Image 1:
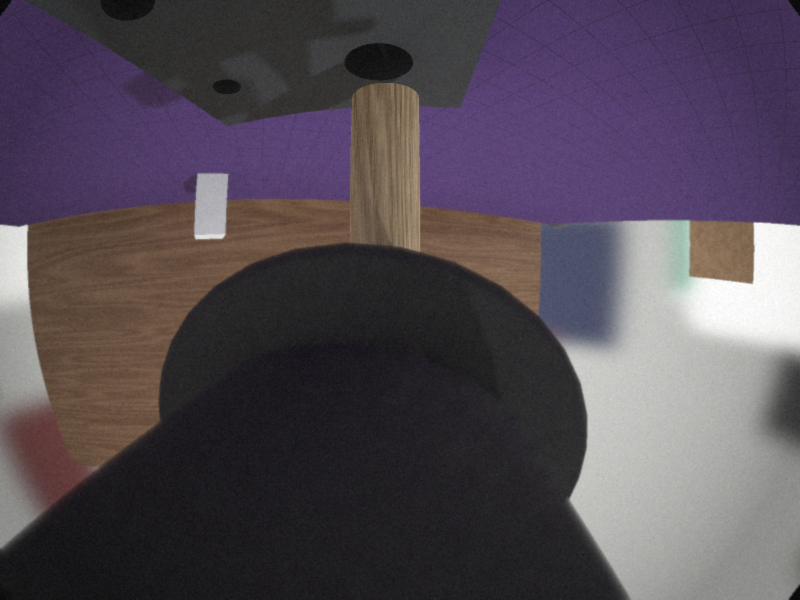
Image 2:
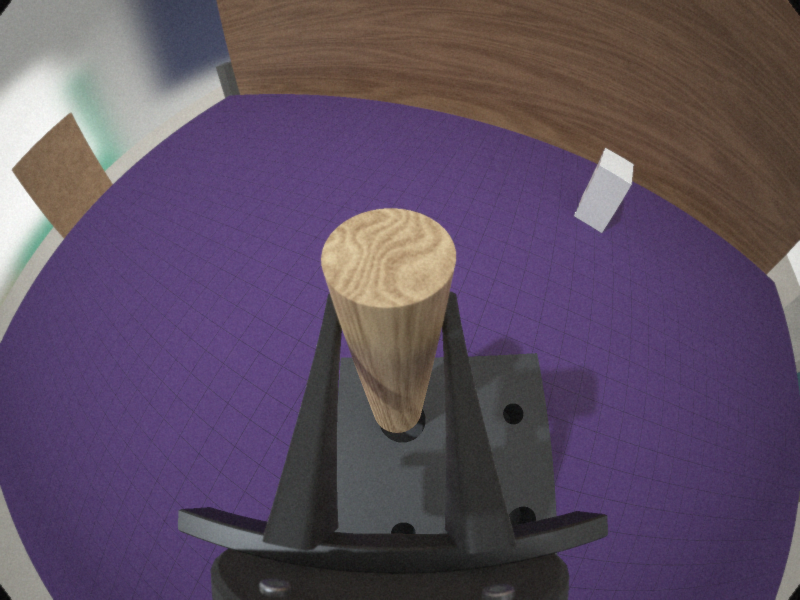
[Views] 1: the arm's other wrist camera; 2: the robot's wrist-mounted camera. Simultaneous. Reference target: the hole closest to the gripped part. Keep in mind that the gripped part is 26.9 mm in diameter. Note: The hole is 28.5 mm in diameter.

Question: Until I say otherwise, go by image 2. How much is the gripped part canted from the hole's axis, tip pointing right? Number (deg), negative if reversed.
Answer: 0

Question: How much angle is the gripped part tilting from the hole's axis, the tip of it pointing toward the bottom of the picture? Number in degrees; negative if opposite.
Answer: 3

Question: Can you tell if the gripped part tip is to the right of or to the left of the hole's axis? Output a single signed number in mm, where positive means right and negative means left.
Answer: -3.0

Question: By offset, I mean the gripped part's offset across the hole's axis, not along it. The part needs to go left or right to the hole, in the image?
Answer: Right

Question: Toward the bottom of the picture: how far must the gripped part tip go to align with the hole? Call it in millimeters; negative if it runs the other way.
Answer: 3.3

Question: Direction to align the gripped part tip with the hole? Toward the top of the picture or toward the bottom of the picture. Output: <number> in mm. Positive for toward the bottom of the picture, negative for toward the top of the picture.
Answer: 3.3
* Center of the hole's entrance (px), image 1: (378, 63)
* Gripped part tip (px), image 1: (385, 98)
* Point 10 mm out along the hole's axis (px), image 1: (377, 81)
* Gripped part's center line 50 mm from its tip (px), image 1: (385, 215)
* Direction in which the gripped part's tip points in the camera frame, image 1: [0.00, -0.98, -0.19]
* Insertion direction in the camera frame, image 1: [0.00, -0.99, -0.14]
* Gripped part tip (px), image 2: (397, 409)
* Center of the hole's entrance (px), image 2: (402, 419)
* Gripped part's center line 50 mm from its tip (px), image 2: (395, 380)
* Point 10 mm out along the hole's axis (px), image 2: (402, 417)
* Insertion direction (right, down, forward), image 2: [0.00, 0.52, 0.85]
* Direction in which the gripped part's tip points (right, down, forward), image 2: [0.01, 0.57, 0.82]
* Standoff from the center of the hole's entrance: 16.6 mm
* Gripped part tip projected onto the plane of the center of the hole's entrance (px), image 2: (397, 414)
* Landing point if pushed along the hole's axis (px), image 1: (386, 67)
